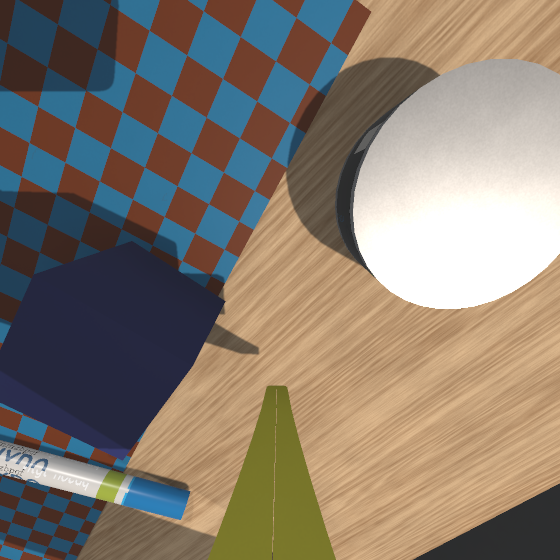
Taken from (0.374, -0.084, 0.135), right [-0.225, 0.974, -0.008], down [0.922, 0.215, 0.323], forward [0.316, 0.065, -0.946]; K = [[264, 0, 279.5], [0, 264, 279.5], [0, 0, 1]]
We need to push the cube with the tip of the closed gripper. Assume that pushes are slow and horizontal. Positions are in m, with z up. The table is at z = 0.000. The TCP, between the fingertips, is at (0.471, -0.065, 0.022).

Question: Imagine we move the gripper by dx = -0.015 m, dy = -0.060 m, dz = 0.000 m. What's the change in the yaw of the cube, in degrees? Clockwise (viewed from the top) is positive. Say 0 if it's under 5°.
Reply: 0

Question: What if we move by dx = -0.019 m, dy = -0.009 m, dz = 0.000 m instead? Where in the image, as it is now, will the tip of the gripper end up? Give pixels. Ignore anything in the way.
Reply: (267, 354)

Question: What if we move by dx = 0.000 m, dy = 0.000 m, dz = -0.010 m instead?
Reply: (277, 376)

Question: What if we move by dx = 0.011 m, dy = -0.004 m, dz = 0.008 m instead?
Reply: (263, 415)

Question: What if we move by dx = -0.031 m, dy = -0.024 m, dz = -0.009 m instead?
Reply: (245, 319)
